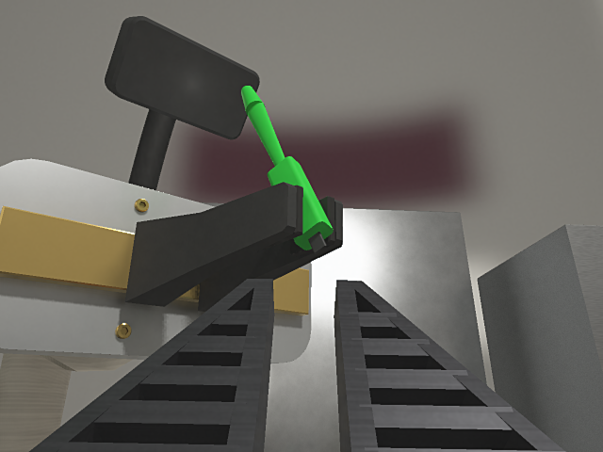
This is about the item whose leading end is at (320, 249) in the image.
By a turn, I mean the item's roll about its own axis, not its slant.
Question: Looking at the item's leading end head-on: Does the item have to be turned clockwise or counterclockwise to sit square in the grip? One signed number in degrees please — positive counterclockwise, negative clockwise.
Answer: +19
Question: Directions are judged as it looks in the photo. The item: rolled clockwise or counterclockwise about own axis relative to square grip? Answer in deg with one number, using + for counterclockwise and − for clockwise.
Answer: -19
